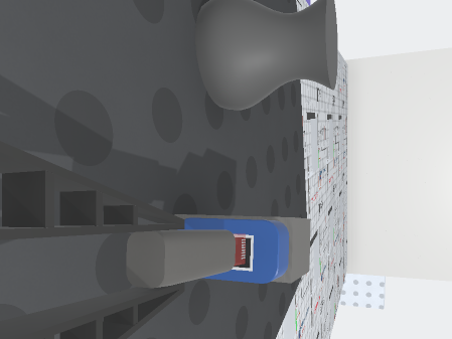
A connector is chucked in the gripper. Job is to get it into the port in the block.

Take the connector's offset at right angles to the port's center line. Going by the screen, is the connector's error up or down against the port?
The error is up on the screen.
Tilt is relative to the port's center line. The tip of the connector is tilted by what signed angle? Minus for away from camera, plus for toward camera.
+2°
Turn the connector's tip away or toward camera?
away
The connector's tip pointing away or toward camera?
toward
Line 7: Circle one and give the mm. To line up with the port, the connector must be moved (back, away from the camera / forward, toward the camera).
Back, away from the camera, 1.0 mm
